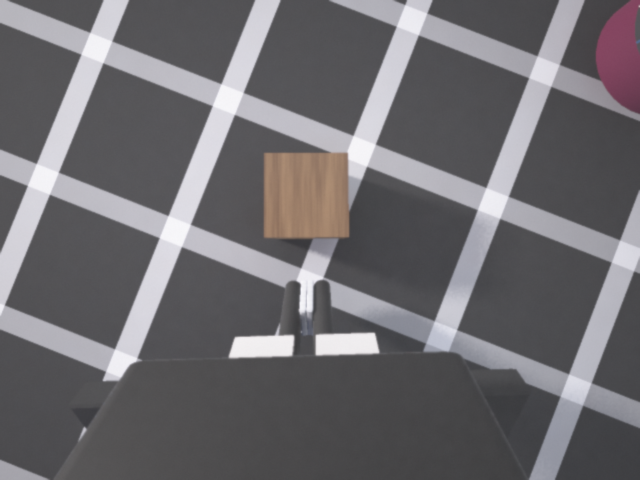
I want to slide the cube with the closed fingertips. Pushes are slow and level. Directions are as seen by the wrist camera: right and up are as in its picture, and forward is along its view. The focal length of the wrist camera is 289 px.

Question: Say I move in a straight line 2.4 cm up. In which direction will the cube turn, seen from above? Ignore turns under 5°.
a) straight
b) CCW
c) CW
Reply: a

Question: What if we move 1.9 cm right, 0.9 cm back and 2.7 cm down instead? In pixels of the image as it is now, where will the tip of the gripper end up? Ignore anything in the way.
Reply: (364, 377)
